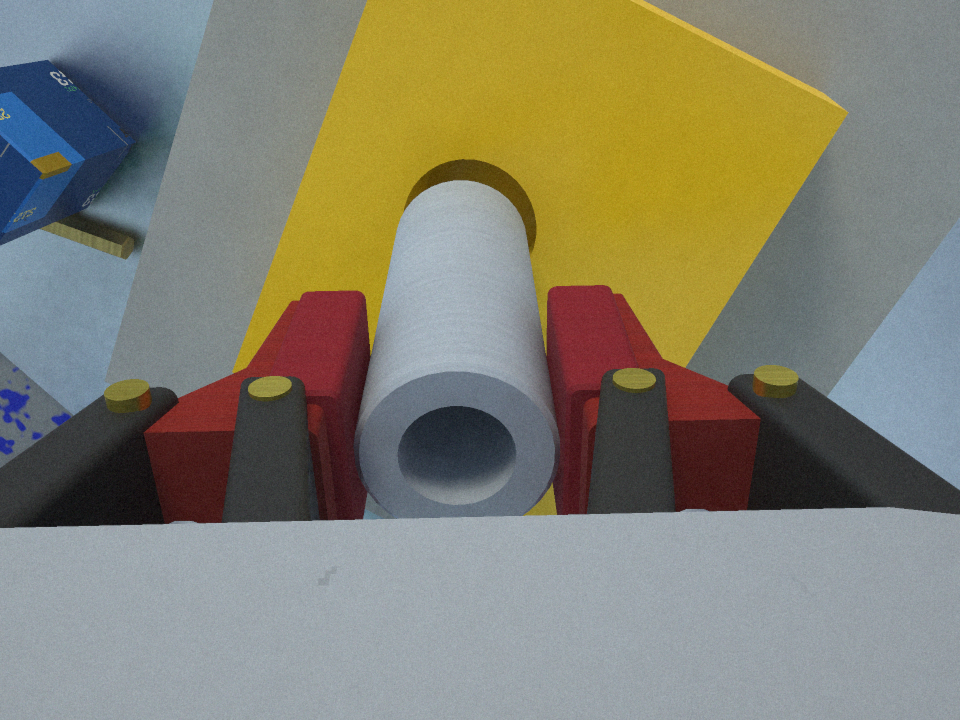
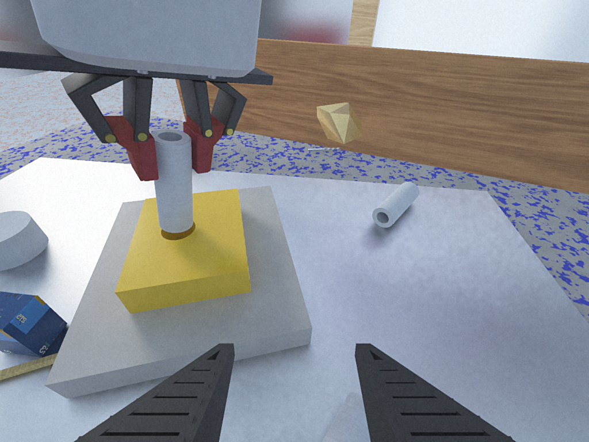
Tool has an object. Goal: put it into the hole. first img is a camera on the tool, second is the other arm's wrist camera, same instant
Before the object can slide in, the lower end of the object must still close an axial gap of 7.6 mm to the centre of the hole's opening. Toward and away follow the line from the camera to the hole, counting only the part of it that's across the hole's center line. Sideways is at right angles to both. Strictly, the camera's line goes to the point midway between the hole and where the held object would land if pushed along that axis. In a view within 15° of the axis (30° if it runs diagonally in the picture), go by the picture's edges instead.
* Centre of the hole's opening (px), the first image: (468, 227)
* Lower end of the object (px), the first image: (461, 244)
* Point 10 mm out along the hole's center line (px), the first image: (458, 241)
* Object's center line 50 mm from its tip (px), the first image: (458, 371)
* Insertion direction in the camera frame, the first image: [0.17, -0.40, 0.90]
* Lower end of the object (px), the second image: (176, 222)
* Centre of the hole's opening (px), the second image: (178, 228)
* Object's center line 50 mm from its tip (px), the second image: (172, 166)
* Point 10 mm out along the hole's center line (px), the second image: (175, 219)
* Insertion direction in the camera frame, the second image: [-0.02, 0.76, 0.65]
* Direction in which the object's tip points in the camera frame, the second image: [-0.21, 0.78, 0.59]
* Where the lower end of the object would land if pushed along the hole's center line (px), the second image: (179, 229)
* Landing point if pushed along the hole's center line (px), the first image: (468, 233)
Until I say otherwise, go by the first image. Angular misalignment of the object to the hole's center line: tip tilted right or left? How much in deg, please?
Left, 11°
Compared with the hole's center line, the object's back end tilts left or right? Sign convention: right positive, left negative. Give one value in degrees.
11
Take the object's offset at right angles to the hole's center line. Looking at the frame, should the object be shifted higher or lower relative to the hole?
Higher
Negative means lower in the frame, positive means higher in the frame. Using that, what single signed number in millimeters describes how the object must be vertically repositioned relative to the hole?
+1.2 mm
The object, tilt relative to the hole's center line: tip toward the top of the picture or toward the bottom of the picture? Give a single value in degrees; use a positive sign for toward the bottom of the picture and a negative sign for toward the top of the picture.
-4
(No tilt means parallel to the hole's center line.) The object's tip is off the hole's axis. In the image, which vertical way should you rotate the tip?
Down
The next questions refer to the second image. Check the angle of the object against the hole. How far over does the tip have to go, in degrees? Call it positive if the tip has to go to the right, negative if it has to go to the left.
+11°
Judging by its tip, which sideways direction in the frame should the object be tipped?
Right
